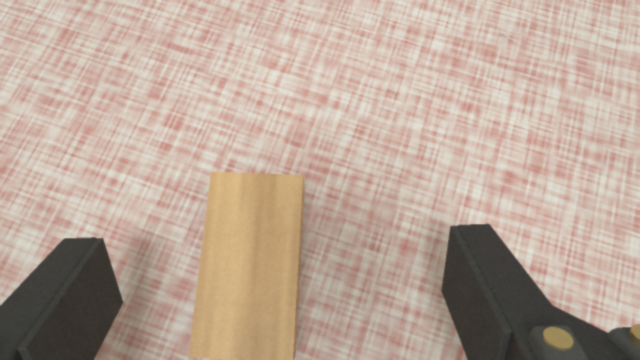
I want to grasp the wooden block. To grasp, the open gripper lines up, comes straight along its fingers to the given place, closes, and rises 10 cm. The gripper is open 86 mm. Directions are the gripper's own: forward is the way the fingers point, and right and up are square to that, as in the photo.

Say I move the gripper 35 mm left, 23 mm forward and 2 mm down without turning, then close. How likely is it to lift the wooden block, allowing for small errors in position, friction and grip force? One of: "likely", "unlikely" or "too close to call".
likely
